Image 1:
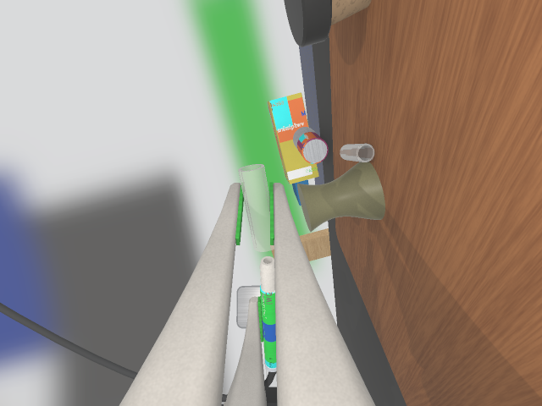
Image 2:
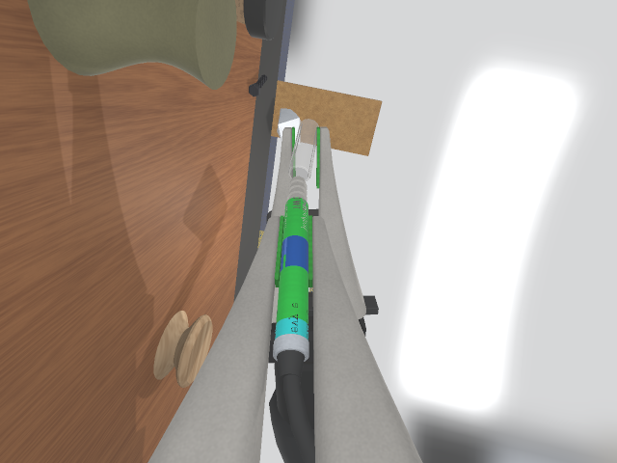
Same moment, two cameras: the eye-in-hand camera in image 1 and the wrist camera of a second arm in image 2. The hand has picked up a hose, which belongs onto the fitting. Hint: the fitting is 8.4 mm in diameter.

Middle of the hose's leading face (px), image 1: [265, 246]
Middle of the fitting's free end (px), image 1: [267, 260]
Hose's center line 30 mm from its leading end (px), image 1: [254, 183]
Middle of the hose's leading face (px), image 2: [299, 174]
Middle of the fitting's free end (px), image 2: [297, 182]
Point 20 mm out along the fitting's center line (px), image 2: [298, 159]
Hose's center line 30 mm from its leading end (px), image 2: [307, 135]
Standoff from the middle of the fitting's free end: 11.2 mm
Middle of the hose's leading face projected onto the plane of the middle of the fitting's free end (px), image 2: [298, 187]
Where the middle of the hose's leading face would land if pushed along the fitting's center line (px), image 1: [266, 264]

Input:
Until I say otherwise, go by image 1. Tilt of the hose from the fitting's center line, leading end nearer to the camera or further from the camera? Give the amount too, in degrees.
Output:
Nearer, 11°

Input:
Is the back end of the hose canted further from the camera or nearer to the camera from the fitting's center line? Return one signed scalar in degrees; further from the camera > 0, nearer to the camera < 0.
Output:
11

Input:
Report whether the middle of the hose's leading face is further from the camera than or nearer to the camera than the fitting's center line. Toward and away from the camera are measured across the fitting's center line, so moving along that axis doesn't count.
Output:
Nearer

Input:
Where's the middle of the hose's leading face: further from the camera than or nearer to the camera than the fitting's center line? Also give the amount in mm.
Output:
Nearer, 2.9 mm

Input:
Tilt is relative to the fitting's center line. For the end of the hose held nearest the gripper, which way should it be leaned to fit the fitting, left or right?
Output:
right

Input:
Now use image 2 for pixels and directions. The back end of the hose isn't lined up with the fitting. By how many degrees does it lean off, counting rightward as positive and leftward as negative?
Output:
+7°

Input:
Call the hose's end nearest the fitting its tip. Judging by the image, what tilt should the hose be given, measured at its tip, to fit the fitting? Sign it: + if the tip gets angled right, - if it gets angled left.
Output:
7°
